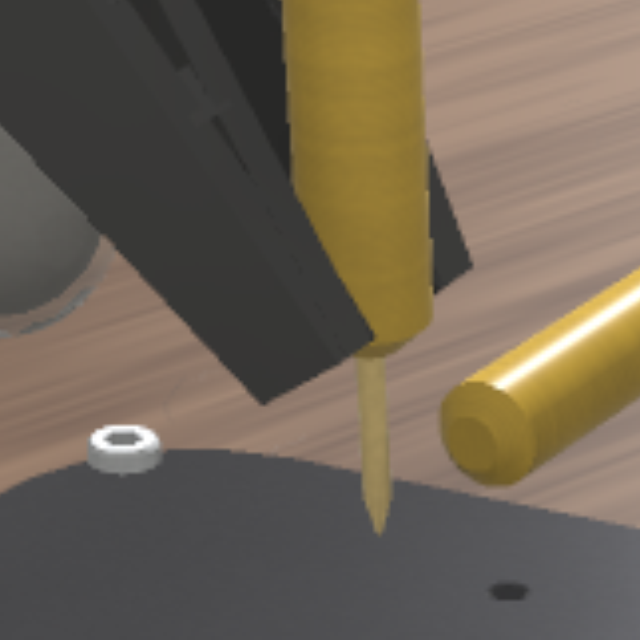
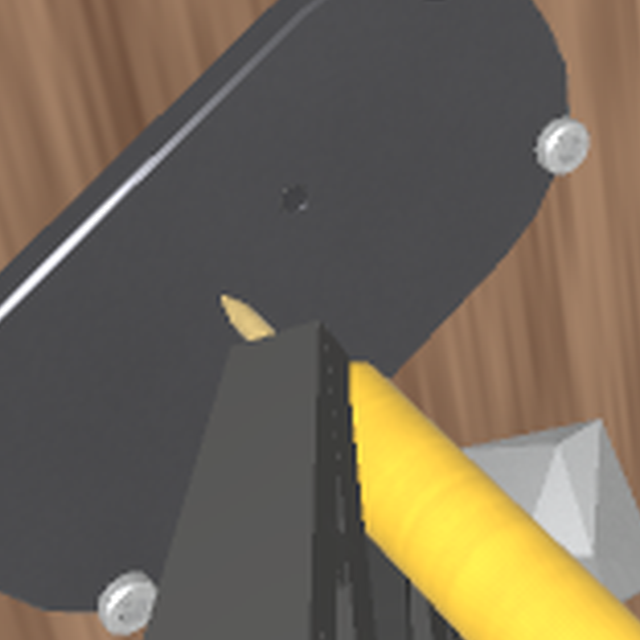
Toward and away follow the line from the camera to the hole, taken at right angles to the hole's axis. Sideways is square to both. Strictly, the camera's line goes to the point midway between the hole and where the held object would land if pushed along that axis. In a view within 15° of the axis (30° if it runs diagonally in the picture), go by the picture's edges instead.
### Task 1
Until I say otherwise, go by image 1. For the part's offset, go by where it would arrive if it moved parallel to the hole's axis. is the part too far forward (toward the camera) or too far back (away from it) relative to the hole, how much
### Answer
too far back, 4.1 mm
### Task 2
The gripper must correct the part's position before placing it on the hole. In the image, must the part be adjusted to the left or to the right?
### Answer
To the right
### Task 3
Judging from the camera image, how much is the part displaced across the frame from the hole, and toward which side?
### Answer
8.4 mm toward the left
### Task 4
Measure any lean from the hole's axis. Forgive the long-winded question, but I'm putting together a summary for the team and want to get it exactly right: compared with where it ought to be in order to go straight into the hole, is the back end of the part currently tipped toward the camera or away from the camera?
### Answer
Toward
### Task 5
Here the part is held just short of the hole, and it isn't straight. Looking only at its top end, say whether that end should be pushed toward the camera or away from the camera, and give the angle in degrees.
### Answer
Away from the camera, 4°
